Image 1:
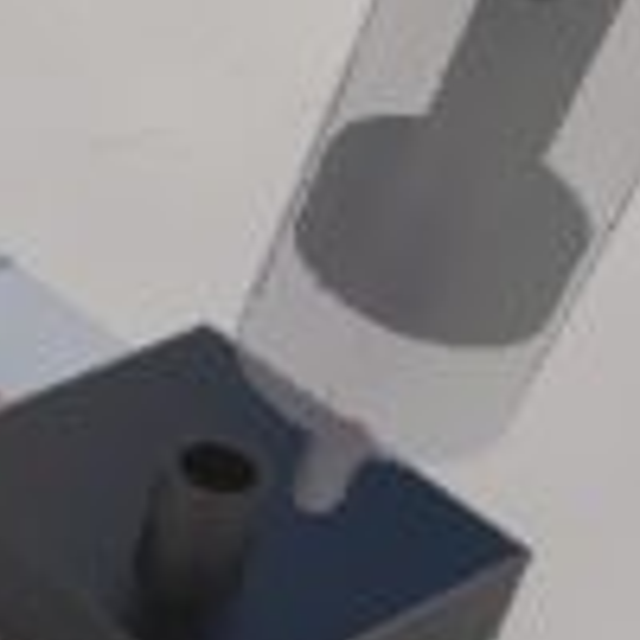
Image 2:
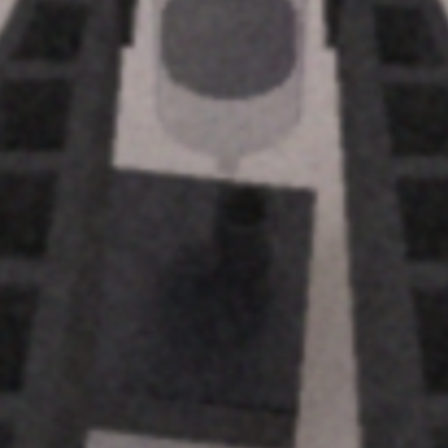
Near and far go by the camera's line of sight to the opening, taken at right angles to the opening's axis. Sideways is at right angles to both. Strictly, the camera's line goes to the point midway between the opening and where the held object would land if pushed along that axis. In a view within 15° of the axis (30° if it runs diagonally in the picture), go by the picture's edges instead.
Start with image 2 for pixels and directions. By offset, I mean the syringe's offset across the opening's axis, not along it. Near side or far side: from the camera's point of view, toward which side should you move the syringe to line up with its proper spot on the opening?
Near side
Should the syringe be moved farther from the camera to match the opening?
No
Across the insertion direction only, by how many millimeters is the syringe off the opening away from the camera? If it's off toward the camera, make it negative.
+6.8 mm
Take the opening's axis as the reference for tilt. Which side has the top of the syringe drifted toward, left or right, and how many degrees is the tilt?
Left, 2°
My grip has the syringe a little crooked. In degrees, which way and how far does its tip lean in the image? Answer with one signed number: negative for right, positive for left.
-2°
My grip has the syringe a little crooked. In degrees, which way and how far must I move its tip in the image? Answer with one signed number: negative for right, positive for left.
2°
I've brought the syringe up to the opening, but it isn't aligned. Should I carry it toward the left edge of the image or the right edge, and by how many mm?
The right edge, 3.0 mm
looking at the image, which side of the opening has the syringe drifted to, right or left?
left
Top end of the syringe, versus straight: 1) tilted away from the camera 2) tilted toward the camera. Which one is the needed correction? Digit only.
2
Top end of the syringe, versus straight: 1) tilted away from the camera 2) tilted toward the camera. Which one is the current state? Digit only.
1
